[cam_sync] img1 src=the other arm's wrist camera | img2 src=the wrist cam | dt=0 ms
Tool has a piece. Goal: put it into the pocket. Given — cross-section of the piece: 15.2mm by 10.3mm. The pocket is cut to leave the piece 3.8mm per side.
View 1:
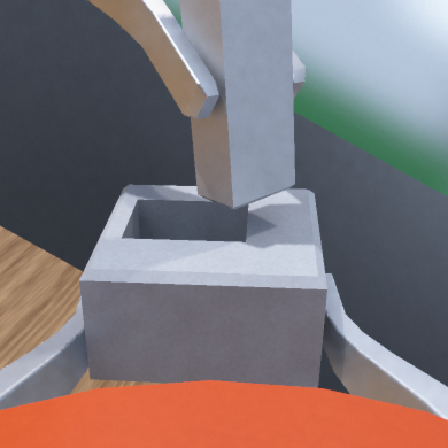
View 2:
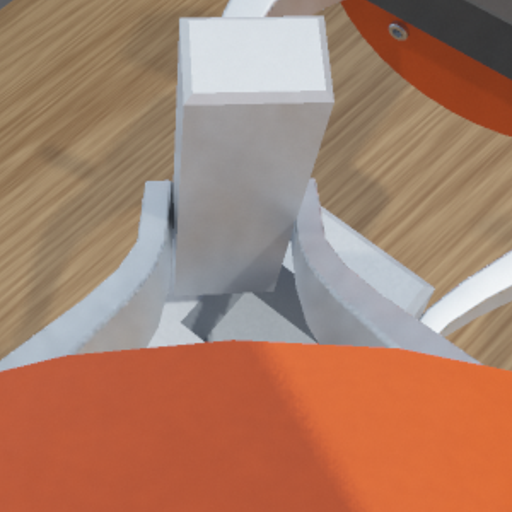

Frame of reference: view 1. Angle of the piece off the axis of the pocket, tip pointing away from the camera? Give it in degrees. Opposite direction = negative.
-2

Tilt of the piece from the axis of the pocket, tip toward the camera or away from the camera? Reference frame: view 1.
toward

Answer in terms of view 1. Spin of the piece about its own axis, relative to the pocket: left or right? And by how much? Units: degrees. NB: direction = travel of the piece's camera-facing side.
right, 43°

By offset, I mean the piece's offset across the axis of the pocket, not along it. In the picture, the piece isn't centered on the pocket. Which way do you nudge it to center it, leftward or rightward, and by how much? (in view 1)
Leftward, 11 mm

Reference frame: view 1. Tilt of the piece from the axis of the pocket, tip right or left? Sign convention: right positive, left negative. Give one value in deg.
4

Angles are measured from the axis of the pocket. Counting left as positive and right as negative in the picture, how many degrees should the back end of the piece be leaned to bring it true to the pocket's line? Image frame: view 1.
-4°

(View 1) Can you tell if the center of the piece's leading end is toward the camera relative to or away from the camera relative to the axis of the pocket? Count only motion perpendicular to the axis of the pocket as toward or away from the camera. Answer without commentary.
toward

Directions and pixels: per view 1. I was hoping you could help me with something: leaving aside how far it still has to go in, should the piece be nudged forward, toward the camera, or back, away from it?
back

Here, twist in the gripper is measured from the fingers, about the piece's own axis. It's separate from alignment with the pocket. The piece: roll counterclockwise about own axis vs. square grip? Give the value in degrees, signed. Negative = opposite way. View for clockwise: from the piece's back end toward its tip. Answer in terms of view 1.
3
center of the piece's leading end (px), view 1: (246,193)
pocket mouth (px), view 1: (188,219)
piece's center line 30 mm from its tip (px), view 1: (237,24)
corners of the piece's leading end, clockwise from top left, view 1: (204,198), (258,178), (288,188), (234,209)
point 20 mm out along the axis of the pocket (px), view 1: (186,117)
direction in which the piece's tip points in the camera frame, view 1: [0.08, 0.88, 0.46]
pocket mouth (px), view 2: (273,324)
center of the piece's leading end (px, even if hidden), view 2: (221,263)
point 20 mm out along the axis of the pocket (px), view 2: (281,273)
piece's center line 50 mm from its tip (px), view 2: (247,111)
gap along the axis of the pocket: 6 mm
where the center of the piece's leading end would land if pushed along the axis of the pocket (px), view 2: (221,279)
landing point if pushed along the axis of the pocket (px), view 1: (246,222)
